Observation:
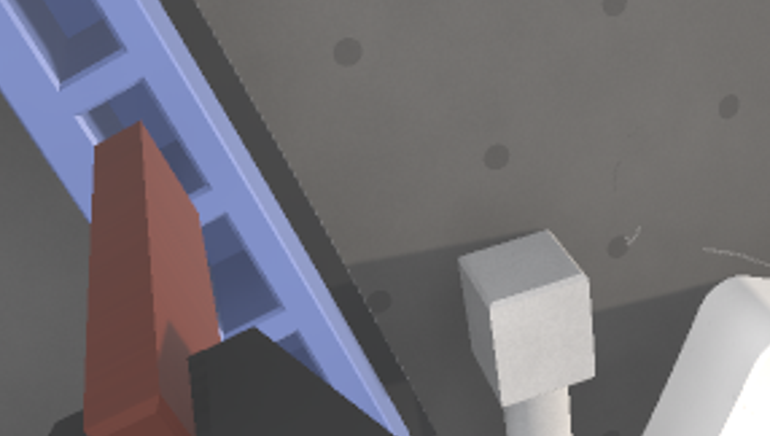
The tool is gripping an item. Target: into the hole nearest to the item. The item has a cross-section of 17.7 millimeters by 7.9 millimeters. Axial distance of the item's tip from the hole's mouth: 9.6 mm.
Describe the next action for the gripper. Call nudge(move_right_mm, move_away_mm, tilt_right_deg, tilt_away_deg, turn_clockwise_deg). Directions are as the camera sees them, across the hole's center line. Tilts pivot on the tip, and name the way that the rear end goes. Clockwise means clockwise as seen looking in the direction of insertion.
nudge(-0.2, -0.1, 0, 0, 0)

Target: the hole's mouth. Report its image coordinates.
(144, 153)

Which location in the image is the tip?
(147, 177)

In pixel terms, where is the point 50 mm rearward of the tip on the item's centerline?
(161, 364)

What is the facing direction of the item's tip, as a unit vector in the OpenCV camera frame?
[-0.05, -0.38, 0.92]

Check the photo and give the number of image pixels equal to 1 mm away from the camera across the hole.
5.8

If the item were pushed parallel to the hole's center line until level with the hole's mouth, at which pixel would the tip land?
(145, 153)

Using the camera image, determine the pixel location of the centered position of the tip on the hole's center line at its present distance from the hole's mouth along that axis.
(146, 177)

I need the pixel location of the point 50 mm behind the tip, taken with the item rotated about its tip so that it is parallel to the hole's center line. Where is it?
(160, 364)
